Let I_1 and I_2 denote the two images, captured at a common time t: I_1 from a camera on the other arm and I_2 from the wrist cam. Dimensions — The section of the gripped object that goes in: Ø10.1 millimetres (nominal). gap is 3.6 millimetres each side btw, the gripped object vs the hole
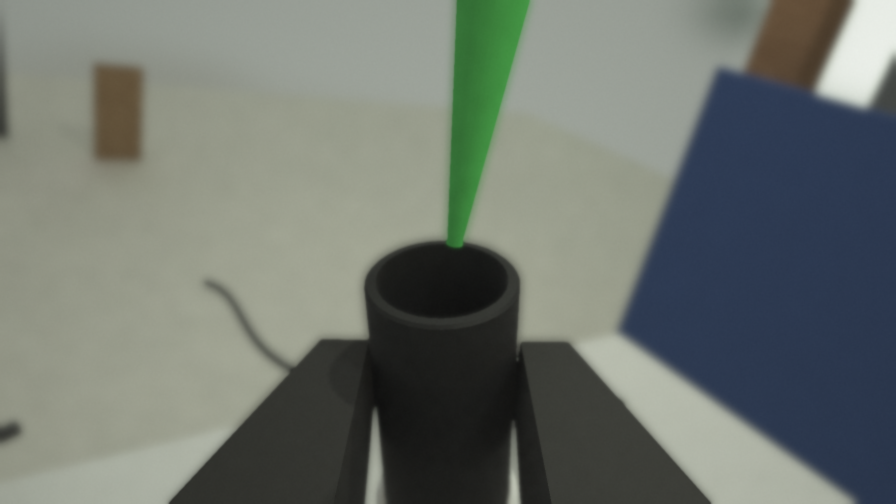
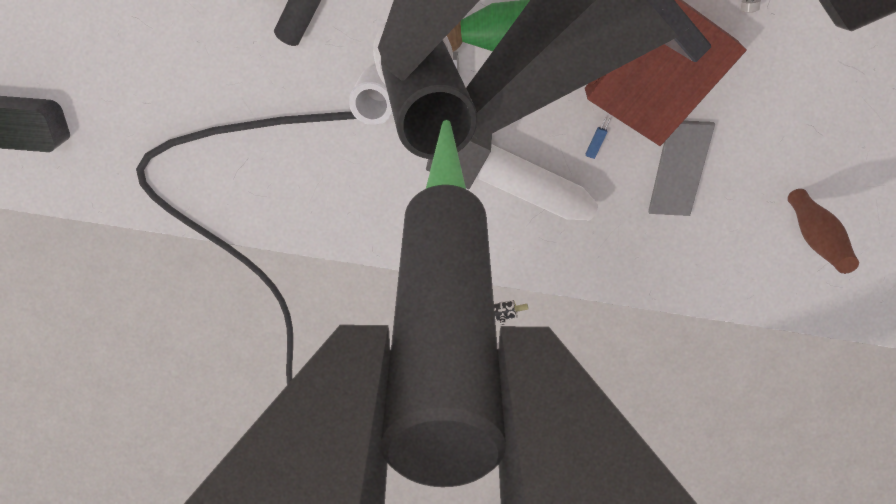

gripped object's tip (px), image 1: (454, 243)
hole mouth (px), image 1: (442, 277)
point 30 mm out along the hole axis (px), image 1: (436, 43)
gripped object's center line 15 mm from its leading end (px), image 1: (473, 121)
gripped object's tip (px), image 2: (446, 124)
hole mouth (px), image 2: (437, 124)
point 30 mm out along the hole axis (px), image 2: (460, 188)
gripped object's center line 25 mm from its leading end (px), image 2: (445, 176)
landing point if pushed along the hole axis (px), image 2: (441, 110)
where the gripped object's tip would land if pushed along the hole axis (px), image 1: (454, 292)
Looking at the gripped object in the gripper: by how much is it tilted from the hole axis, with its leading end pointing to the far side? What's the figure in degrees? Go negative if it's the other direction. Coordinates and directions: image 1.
-6
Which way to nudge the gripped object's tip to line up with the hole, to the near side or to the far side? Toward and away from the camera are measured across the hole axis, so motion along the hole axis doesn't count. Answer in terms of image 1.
far side
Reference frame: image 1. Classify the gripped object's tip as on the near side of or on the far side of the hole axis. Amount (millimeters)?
near side, 3.3 mm
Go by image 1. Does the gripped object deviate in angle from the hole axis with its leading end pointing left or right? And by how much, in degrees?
left, 9°
